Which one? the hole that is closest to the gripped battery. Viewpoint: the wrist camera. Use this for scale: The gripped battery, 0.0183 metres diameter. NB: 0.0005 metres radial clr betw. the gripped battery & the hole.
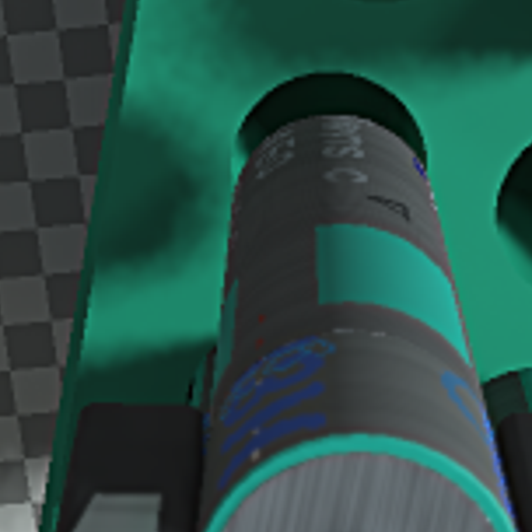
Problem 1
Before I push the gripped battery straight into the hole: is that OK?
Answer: Yes. It's lined up and straight, so push it straight in.

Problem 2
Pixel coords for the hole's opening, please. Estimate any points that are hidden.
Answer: x=328, y=166

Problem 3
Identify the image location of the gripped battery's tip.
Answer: x=332, y=211

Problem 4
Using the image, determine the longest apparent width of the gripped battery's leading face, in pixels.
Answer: 202

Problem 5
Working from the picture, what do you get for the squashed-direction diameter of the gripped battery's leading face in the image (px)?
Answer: 191

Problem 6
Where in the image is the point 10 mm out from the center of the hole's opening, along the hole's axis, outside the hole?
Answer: x=331, y=198

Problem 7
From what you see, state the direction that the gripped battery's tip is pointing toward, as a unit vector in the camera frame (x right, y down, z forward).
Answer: [0.04, -0.25, 0.97]

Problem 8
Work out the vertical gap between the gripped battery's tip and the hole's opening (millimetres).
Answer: 15.0

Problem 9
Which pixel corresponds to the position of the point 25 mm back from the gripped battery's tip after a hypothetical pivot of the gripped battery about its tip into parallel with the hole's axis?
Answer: x=340, y=316

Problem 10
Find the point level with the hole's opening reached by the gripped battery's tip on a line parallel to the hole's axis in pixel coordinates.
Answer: x=329, y=162

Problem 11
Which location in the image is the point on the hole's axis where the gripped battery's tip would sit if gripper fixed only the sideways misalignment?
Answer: x=332, y=215
